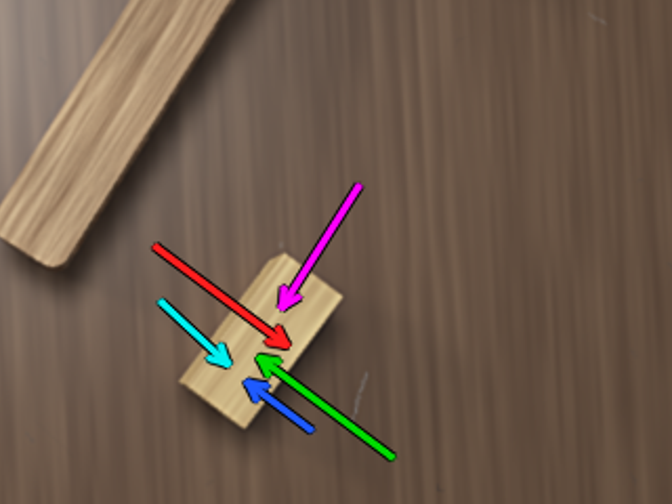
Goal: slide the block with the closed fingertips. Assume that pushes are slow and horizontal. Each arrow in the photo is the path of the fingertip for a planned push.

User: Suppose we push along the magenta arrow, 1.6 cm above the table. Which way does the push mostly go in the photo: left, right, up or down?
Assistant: down

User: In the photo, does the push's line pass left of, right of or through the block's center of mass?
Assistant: Through it

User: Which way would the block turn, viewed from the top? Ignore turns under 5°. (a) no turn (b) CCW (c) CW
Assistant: a
